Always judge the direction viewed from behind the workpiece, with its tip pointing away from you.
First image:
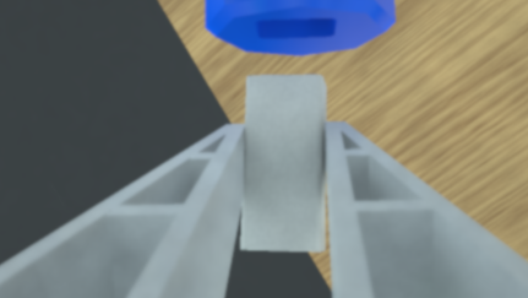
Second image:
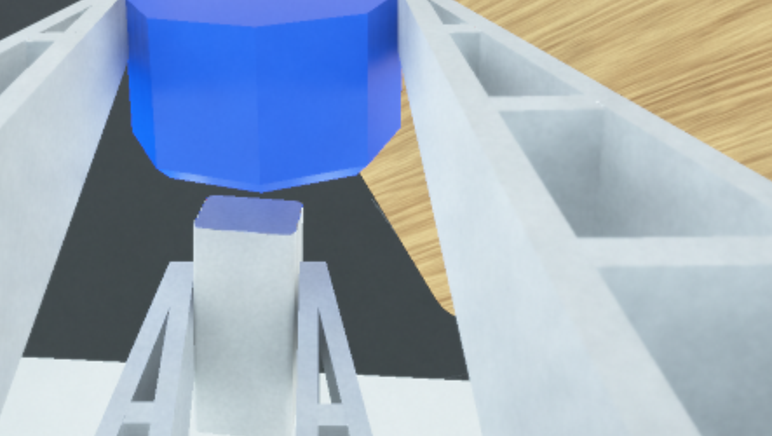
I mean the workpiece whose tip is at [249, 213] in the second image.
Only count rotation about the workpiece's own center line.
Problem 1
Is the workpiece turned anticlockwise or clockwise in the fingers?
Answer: Anticlockwise
